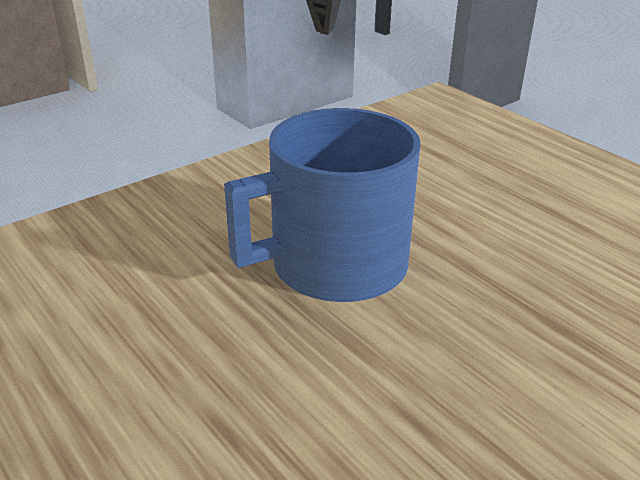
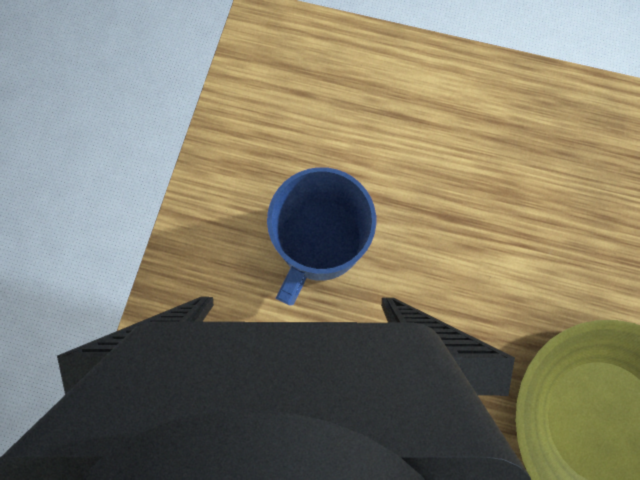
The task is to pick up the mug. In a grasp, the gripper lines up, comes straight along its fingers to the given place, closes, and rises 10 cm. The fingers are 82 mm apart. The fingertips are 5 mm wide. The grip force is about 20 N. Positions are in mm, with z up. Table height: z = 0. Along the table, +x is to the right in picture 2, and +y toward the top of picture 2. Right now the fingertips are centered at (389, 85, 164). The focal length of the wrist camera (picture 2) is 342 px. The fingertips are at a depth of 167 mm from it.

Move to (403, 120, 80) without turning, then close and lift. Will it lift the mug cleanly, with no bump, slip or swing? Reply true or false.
false

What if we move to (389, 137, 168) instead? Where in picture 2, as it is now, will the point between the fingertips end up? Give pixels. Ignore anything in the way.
(298, 195)

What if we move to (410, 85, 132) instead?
(337, 301)

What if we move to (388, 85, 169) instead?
(296, 301)

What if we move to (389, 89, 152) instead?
(298, 292)
